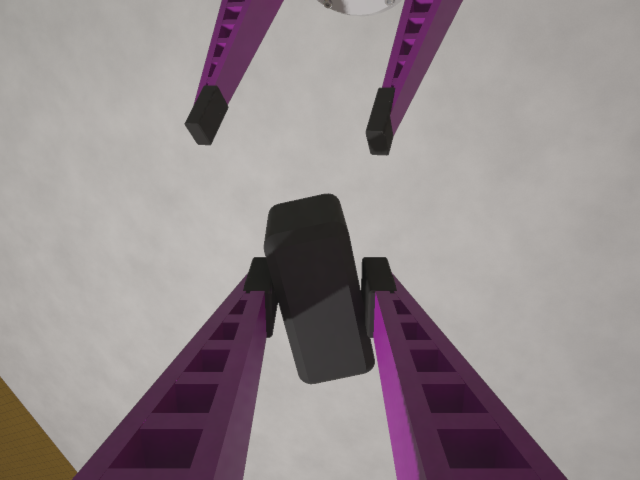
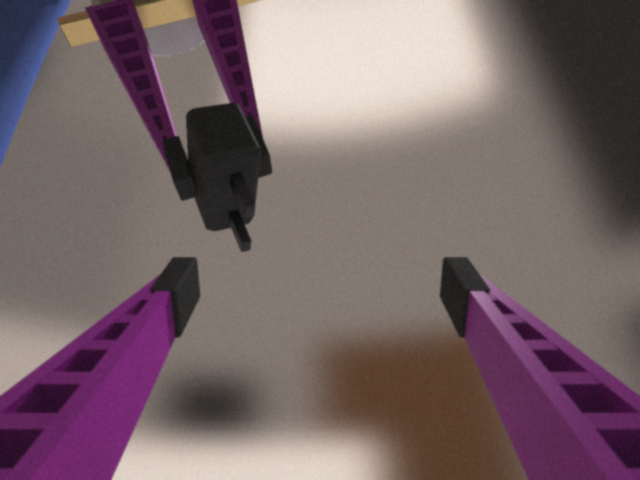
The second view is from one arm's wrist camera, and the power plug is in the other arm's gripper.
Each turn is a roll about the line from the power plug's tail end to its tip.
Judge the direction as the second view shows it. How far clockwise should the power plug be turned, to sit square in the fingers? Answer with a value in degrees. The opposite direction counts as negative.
-12

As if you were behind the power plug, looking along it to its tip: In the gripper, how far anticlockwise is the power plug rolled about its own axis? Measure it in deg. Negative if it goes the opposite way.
12

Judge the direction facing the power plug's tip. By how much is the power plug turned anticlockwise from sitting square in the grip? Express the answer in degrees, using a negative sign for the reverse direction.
-12
